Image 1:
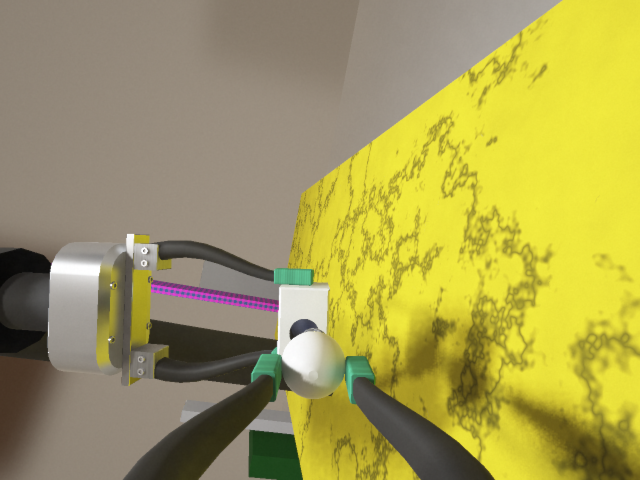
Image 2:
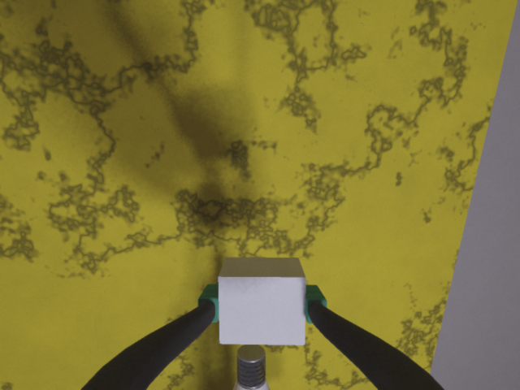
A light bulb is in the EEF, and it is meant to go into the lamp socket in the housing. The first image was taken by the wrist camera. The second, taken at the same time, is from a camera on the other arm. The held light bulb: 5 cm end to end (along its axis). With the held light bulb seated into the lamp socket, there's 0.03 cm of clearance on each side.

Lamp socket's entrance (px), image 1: (304, 333)
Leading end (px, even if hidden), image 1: (313, 343)
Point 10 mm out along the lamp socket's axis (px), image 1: (303, 338)
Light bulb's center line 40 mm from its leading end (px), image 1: (313, 367)
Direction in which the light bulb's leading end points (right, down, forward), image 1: [0.02, 0.00, 1.00]
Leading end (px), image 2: (251, 351)
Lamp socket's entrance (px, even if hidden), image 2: (251, 328)
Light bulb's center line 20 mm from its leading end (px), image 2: (251, 383)
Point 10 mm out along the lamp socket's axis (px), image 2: (251, 345)
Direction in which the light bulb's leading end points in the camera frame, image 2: [-0.01, -0.99, -0.12]
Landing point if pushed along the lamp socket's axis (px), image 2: (250, 322)
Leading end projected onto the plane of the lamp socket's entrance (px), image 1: (313, 335)
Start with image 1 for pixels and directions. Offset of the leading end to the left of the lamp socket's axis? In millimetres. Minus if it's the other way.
-6
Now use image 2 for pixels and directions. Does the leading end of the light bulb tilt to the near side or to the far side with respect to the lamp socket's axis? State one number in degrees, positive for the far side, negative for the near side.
0
